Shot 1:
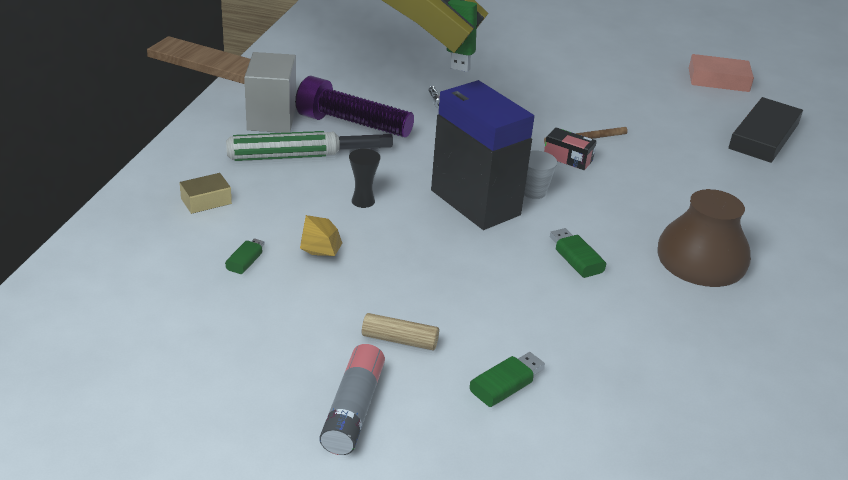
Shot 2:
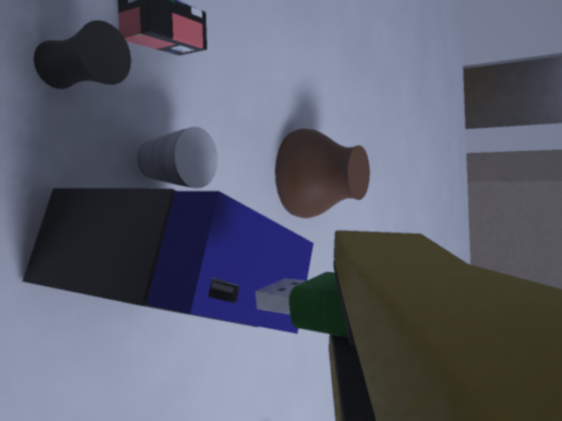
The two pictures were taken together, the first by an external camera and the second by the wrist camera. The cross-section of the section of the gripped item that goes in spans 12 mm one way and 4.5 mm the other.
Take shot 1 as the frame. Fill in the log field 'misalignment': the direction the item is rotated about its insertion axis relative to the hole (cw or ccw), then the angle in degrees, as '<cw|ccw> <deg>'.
ccw 26
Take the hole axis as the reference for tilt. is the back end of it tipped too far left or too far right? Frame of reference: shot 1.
left
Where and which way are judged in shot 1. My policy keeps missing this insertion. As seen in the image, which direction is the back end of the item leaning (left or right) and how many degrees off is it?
Left, 3 degrees
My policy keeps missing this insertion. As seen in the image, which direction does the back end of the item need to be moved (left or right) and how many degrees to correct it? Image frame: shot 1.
Right, 3 degrees
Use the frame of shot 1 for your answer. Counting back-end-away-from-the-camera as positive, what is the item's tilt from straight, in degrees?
4 degrees
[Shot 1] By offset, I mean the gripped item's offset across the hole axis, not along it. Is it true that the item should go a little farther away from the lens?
No
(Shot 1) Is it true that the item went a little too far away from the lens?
Yes
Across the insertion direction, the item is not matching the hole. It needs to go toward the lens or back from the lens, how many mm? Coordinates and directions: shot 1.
Toward the lens, 3.2 mm.
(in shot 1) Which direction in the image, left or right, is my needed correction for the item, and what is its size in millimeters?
Right, 1.4 mm
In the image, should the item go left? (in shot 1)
No
